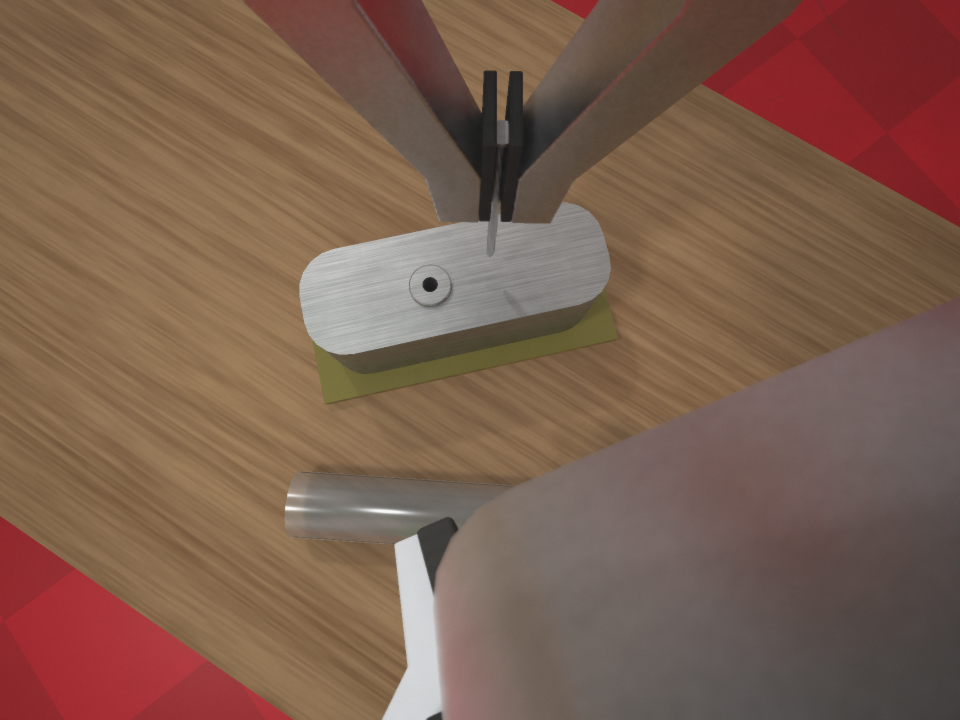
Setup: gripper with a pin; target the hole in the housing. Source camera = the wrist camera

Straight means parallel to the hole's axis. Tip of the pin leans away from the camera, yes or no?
No

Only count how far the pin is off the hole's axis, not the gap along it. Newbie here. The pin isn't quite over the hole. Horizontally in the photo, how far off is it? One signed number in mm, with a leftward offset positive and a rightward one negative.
-17 mm

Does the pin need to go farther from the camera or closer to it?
Closer to the camera, by 4 mm.

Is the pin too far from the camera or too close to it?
Too far from the camera, by 4 mm.

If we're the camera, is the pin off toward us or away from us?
away from us
